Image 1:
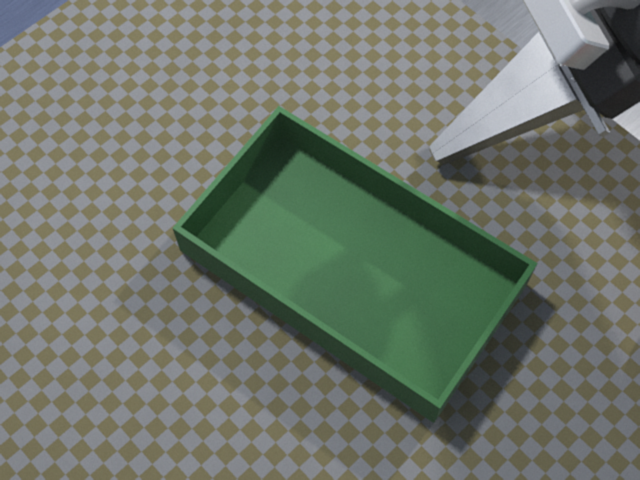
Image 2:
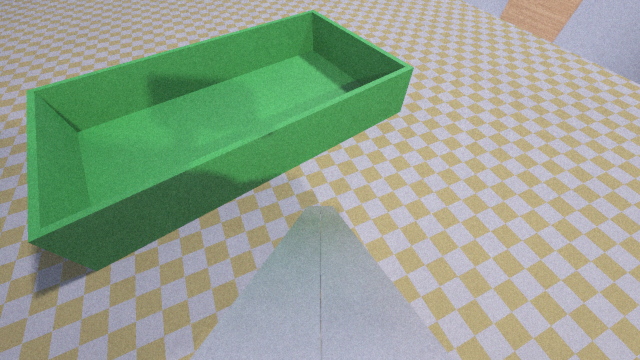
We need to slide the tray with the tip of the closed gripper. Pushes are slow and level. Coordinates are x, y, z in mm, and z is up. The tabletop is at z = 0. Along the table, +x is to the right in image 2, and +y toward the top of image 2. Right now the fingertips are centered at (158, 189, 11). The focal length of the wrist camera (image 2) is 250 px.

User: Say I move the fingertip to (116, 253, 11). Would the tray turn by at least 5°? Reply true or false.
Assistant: false

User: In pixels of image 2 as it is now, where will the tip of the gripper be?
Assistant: (258, 133)

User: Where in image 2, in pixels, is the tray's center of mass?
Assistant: (239, 110)

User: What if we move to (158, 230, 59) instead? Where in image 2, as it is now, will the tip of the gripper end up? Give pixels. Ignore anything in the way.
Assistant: (319, 88)
